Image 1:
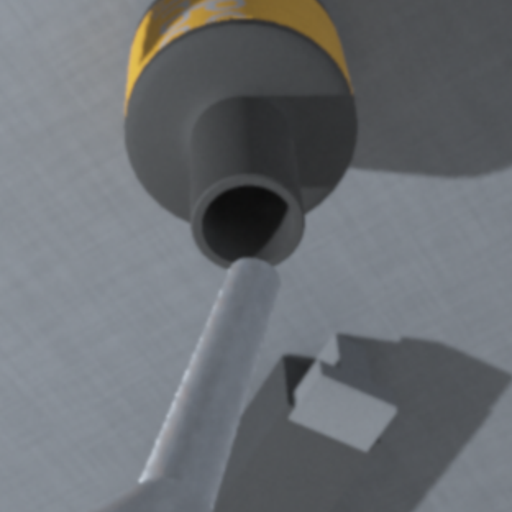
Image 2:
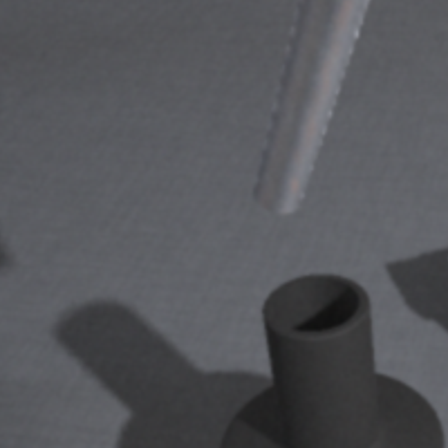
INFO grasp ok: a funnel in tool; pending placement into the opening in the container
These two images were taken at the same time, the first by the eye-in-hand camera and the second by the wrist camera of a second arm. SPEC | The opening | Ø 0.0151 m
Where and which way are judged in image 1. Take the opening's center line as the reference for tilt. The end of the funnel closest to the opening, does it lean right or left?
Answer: It leans right.
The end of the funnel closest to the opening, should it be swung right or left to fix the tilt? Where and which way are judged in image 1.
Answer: It should be swung left.
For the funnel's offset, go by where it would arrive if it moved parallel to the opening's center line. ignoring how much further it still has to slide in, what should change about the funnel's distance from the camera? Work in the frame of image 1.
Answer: make it farther
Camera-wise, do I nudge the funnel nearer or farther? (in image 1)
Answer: farther
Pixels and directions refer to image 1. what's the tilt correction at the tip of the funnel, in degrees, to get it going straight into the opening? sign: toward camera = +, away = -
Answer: -10°
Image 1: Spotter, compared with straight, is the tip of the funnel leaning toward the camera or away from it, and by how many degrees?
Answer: Toward the camera, 10°
